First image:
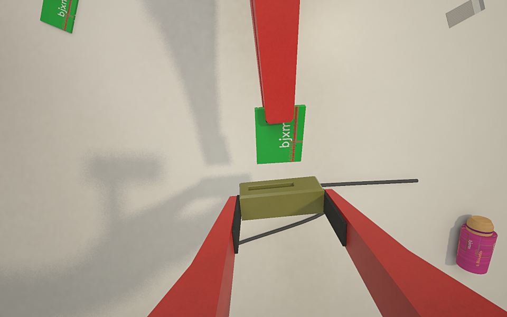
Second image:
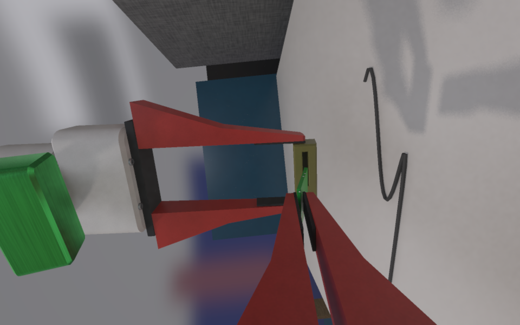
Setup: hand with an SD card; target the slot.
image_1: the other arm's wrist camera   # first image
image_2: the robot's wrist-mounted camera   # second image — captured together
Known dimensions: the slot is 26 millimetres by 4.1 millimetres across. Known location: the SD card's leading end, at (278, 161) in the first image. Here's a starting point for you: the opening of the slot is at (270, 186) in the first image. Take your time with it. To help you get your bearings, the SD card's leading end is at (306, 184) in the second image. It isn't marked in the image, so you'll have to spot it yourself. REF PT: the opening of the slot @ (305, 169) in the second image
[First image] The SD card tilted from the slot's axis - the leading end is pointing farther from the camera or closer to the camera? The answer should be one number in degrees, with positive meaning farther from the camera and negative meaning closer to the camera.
+10
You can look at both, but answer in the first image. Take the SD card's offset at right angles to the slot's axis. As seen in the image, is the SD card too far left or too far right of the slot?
Too far right
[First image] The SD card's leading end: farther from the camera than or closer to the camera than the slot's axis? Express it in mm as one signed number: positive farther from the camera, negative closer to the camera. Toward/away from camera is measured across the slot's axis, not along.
-0.2
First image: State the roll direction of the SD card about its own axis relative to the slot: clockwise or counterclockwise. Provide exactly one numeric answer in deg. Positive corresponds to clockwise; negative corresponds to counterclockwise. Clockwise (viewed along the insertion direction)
+1
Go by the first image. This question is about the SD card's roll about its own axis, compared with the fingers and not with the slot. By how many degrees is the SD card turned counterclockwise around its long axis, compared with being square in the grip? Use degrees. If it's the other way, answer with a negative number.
-1
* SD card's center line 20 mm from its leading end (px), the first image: (279, 129)
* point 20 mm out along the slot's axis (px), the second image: (307, 180)
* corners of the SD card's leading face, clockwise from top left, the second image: (304, 167), (307, 167), (307, 200), (304, 200)
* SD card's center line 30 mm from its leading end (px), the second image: (299, 206)
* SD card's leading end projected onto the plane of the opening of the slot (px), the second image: (304, 175)
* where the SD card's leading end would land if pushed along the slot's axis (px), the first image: (279, 186)
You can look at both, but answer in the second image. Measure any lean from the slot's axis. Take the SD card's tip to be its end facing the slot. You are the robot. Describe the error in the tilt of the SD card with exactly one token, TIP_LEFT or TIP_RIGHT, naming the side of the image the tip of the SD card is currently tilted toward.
TIP_RIGHT
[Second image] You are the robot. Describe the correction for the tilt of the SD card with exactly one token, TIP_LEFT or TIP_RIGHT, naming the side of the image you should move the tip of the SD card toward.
TIP_LEFT
